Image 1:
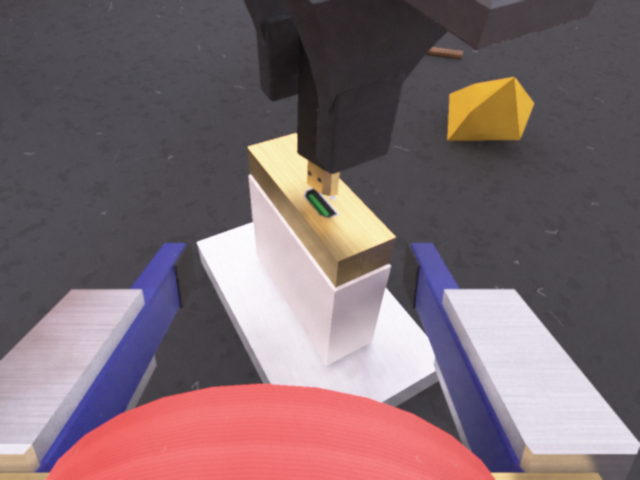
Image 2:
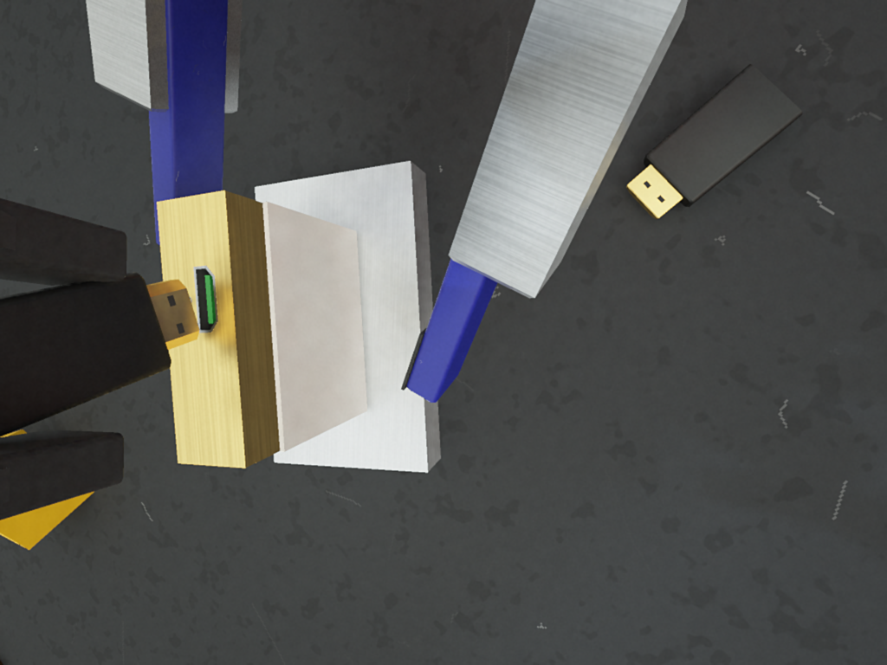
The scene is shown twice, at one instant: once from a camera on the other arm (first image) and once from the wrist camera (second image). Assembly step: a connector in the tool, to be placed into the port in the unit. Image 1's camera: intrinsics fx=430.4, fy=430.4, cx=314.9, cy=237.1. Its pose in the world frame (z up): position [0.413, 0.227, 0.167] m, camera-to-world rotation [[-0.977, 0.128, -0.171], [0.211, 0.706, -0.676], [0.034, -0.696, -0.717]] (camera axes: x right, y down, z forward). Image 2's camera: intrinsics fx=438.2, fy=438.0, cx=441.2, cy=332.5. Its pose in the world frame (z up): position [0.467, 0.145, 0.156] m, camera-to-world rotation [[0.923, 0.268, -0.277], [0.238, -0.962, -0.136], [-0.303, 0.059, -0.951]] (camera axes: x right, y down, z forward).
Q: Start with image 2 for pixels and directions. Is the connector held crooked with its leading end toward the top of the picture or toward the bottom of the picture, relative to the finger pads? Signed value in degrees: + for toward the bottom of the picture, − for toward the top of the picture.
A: -20
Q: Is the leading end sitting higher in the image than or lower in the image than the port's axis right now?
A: Lower
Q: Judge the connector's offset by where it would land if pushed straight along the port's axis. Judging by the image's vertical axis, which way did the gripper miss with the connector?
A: Down
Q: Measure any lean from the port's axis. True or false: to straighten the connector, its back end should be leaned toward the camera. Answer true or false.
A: true
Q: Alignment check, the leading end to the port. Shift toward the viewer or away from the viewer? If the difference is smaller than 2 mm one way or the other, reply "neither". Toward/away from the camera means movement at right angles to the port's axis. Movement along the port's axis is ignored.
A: neither
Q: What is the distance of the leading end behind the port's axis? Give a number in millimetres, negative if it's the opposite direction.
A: 1.4
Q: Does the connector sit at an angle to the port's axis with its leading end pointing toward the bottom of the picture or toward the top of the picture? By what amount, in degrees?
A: 15 deg up
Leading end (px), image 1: x=320, y=188
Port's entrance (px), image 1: x=319, y=203
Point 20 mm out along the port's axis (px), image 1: x=321, y=150
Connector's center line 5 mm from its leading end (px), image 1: x=320, y=173
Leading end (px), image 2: x=187, y=309
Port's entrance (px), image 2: x=206, y=299
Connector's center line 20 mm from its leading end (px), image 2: x=89, y=338
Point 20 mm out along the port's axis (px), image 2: x=119, y=297
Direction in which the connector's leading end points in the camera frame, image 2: [0.42, -0.32, 0.85]
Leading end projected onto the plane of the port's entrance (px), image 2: x=201, y=309
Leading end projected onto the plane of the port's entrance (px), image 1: x=319, y=197
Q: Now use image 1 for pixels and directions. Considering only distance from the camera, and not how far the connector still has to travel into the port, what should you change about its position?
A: Move it closer to the camera
